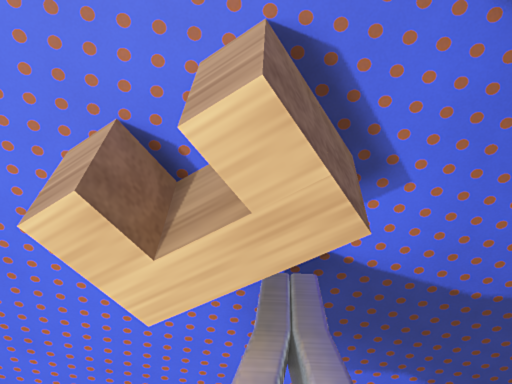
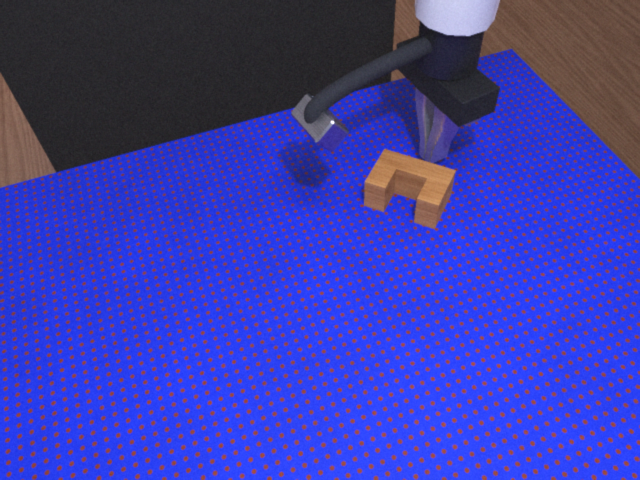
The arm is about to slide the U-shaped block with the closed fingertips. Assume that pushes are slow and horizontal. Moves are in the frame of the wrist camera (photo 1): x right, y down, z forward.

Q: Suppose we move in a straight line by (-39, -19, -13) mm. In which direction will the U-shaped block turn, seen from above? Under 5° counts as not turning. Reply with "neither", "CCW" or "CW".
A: CW

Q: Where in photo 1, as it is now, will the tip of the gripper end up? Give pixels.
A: (162, 244)

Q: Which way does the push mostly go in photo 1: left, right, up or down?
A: left

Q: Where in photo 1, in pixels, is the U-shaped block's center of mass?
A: (208, 195)
